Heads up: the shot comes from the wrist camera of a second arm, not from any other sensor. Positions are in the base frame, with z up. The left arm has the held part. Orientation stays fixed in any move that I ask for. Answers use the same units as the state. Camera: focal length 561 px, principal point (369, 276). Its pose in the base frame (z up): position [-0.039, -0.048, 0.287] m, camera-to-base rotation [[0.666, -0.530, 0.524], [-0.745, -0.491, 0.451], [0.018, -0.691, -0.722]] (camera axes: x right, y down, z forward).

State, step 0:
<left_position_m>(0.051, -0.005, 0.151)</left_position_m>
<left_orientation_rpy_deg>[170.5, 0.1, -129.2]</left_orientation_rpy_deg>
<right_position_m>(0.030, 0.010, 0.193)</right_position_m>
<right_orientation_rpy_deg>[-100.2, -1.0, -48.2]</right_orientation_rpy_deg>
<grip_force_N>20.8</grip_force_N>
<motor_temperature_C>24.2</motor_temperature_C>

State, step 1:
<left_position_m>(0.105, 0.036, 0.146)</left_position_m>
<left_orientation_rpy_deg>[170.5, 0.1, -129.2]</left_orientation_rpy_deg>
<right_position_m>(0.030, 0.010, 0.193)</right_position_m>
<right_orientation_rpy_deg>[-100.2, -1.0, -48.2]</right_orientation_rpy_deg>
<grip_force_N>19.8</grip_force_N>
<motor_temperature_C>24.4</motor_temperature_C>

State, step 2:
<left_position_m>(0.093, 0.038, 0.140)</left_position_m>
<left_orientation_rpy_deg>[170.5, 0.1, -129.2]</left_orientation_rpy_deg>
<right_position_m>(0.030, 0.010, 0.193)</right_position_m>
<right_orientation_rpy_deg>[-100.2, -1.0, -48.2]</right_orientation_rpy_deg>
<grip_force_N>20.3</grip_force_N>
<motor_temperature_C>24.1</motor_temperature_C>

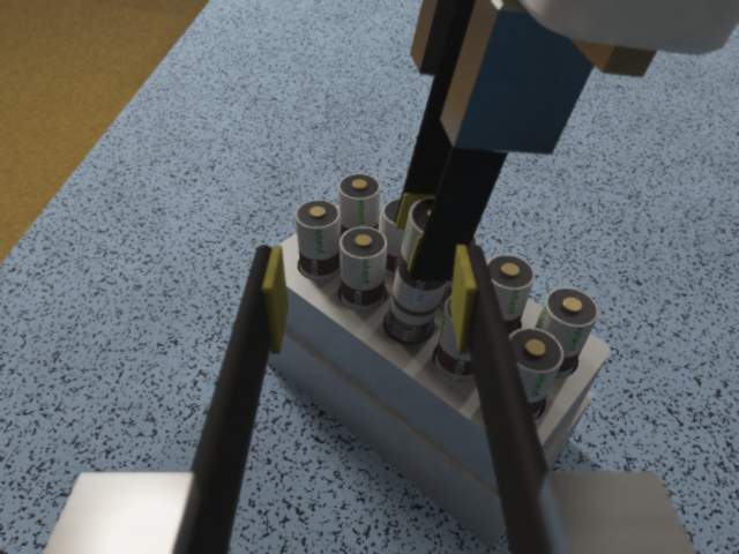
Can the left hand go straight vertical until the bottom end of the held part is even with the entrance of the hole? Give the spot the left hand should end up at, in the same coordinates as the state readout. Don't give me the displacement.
(0.093, 0.038, 0.139)

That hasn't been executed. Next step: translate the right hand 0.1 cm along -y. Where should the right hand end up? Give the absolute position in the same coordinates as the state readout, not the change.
(0.030, 0.009, 0.193)

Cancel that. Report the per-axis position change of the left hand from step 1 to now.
(-0.012, 0.002, -0.006)

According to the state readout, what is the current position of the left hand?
(0.093, 0.038, 0.140)

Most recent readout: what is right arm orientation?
[-100.2, -1.0, -48.2]
